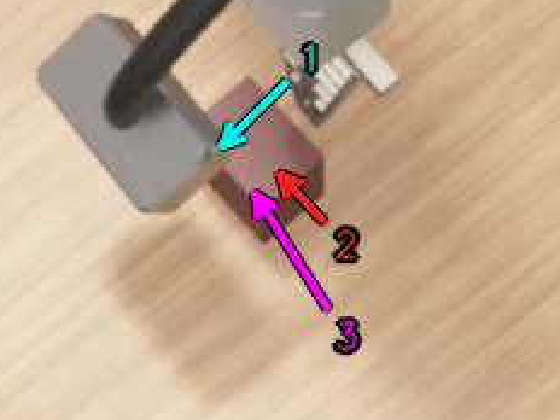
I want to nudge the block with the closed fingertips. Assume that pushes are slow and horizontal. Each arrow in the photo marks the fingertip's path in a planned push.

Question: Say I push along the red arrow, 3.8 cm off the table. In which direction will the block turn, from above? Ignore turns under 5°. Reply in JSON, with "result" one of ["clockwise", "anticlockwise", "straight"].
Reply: {"result": "straight"}
